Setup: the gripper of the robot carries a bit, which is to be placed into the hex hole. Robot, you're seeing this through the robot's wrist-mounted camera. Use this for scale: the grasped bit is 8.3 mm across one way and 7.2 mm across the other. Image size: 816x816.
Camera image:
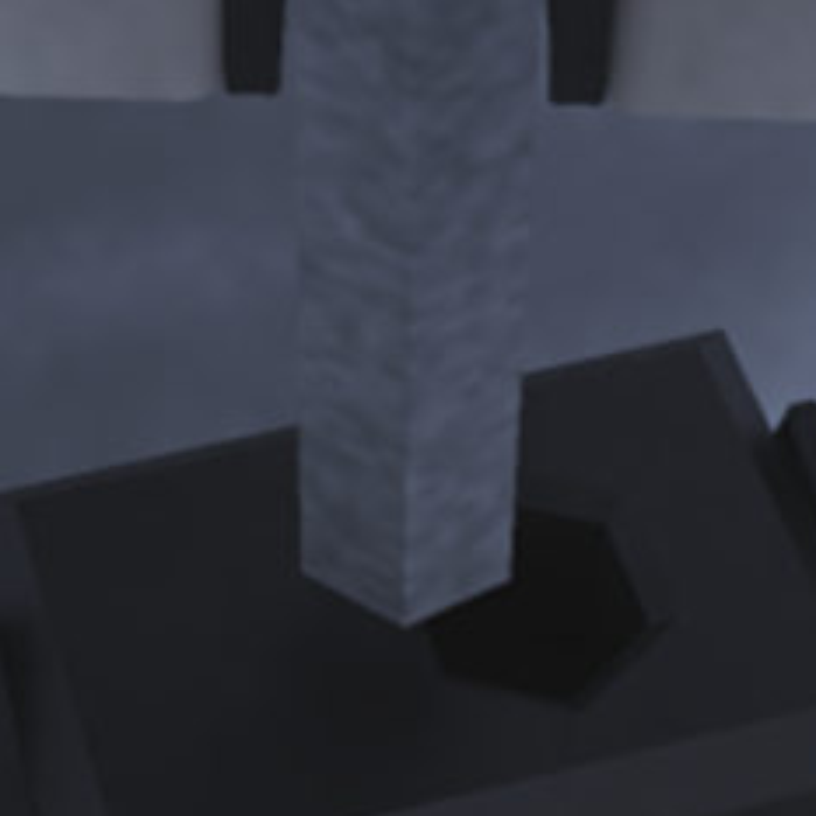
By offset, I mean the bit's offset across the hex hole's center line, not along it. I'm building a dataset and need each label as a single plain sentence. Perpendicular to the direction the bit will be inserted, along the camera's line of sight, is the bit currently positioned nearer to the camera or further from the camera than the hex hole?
It is positioned nearer to the camera.
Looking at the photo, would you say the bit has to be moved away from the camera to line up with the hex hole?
Yes
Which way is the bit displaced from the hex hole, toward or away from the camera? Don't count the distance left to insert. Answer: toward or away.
toward
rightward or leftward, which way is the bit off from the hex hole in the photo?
leftward
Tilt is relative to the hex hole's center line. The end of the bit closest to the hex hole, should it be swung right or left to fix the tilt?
It should be swung left.
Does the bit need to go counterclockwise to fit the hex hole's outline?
Yes
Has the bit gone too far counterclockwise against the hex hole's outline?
No
